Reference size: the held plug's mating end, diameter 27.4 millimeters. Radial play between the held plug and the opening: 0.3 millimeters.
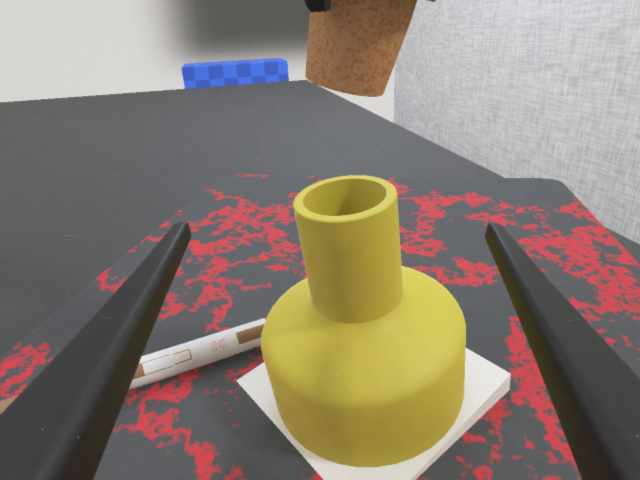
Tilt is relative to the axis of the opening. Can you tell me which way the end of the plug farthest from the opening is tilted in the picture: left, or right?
Right
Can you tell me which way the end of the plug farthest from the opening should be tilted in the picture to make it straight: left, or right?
Left
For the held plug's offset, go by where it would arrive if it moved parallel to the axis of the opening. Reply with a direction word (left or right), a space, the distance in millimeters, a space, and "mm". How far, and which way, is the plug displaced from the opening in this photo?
right 4.2 mm
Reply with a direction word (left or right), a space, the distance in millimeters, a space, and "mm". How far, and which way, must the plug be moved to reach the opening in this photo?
left 4.2 mm
